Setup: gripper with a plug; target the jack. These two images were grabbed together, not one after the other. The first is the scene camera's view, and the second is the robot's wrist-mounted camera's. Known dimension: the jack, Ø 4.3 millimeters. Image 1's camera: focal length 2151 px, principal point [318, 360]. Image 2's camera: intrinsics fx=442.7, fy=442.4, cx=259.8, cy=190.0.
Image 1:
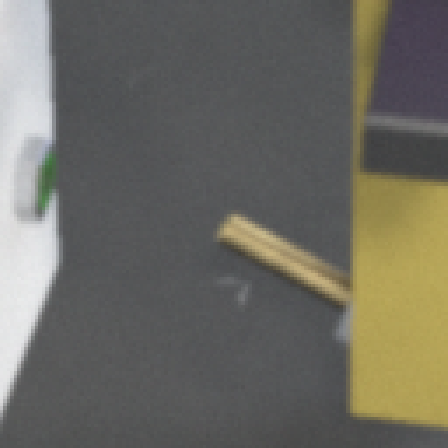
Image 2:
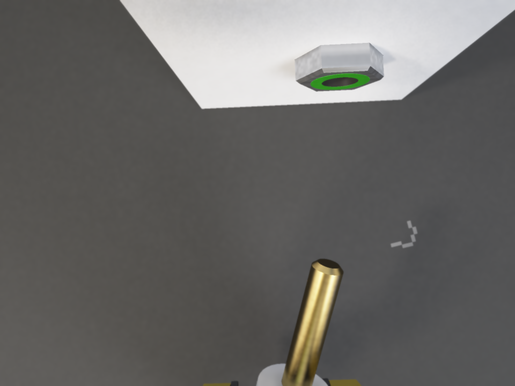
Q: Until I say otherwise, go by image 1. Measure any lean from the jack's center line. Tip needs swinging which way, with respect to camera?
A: Toward the camera.
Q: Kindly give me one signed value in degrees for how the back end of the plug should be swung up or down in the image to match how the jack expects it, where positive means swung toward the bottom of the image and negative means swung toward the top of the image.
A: -21°
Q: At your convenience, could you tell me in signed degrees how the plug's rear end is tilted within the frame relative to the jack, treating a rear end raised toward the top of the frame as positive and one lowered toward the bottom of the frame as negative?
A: -21°
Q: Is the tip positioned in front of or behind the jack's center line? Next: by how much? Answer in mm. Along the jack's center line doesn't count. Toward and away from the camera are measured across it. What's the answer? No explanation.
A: In front, 0.4 mm
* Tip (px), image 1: [223, 227]
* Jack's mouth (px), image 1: [47, 180]
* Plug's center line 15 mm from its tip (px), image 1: [334, 287]
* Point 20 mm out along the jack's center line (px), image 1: [212, 202]
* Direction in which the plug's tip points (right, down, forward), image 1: [-0.87, -0.48, 0.09]
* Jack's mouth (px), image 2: [339, 82]
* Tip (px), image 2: [328, 263]
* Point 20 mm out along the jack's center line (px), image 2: [347, 250]
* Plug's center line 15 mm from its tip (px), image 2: [300, 368]
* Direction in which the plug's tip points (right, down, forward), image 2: [0.21, -0.95, -0.23]
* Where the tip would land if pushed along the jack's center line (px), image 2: [321, 86]
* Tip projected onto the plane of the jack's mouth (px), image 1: [43, 203]
